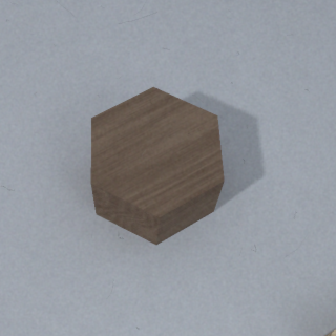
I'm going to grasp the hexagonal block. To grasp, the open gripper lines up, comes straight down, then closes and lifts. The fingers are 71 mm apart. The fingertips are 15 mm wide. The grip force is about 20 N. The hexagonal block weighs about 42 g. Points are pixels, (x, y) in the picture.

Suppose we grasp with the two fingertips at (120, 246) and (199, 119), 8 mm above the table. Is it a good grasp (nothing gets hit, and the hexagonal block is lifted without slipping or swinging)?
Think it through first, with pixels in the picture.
Way in: clear.
The fingers overlap it by 22 mm from their tips.
Width at the pads: 51 mm
Once gripped, the pads press on it head-on.
Weight: about 42 g
Center of mass: (155, 166), 4 mm horizontally from the middle of where it's gripped
The pads can hold that.
Answer: Yes
